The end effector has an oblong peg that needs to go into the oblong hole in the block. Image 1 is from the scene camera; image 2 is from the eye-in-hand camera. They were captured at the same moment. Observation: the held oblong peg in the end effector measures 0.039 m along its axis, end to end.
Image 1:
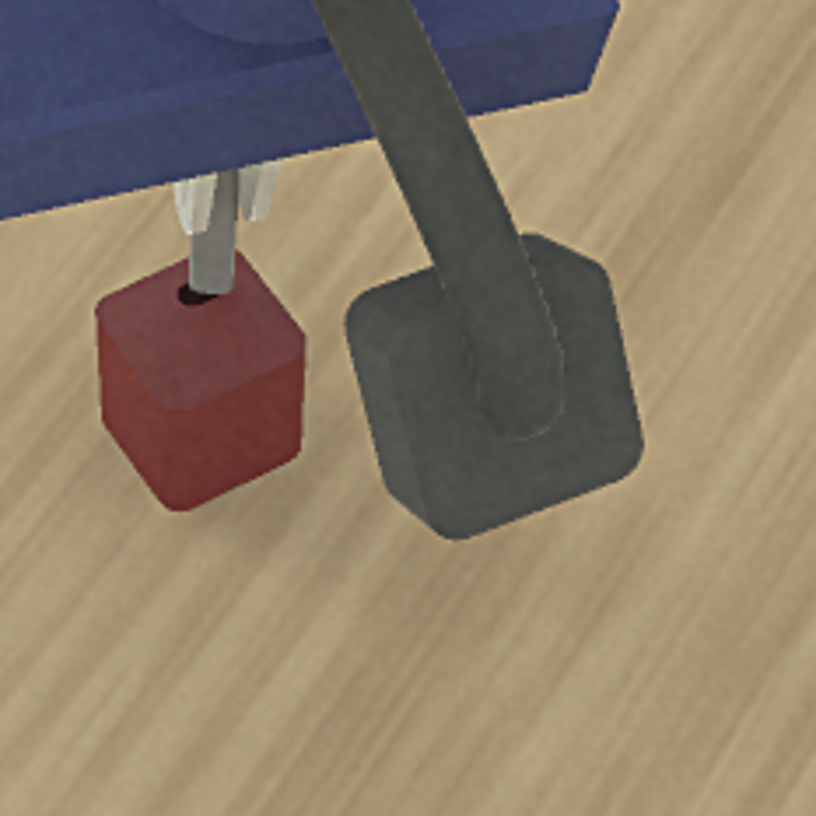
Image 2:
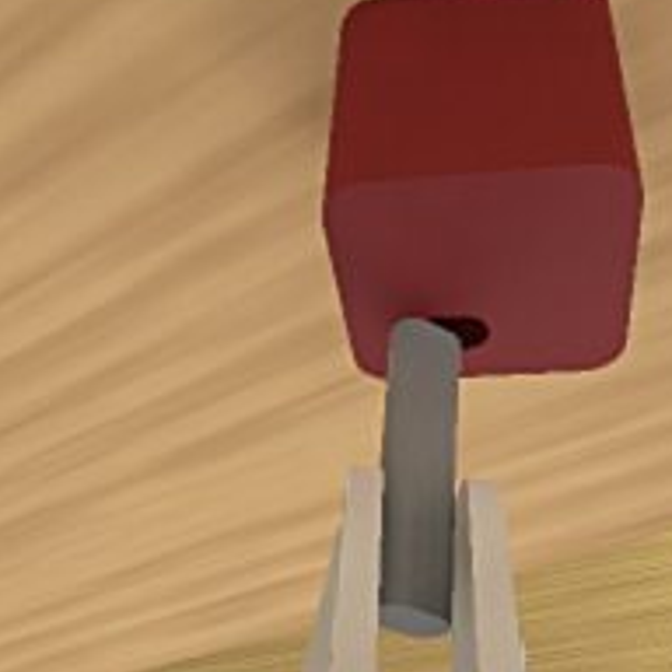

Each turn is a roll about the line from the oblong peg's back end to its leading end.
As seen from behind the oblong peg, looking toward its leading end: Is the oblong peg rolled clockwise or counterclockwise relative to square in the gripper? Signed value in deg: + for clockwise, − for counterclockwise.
26
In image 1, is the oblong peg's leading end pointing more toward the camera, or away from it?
away
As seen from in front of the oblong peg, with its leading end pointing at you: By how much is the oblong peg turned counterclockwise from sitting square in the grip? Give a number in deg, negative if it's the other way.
26
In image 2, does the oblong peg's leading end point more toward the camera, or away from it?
away
